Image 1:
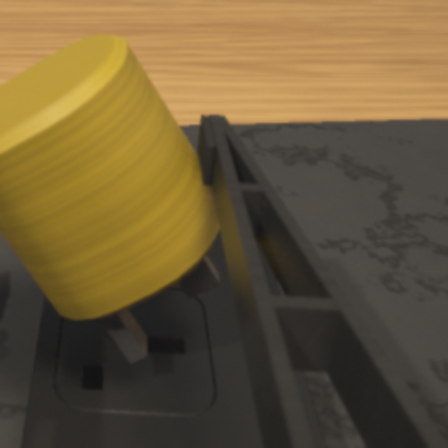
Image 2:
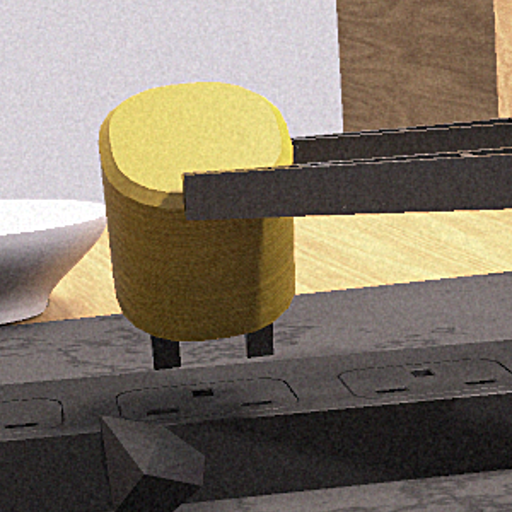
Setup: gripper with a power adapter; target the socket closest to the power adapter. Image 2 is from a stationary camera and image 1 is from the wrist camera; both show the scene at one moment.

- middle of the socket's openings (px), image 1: (134,342)
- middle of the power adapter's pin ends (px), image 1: (175,301)
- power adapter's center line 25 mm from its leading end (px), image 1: (119,217)
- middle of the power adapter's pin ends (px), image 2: (207,331)
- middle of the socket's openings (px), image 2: (206,398)
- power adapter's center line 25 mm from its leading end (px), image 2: (202,254)
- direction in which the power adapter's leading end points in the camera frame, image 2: [-0.07, 0.71, 0.70]
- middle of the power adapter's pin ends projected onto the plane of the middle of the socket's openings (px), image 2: (212,390)
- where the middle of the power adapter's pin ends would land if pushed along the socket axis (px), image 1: (170,351)
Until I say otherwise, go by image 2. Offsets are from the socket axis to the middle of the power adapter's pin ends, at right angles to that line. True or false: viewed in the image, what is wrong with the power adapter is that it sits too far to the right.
True
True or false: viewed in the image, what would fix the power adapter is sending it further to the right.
False
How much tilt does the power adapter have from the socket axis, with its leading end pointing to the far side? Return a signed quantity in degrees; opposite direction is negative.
34
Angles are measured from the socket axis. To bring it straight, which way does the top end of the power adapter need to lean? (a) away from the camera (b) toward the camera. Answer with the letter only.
a
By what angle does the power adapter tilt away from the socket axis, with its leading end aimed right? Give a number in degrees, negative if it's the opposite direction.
0
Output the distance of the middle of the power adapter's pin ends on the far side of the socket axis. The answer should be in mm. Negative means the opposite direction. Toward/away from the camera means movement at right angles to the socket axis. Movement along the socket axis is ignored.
8.7
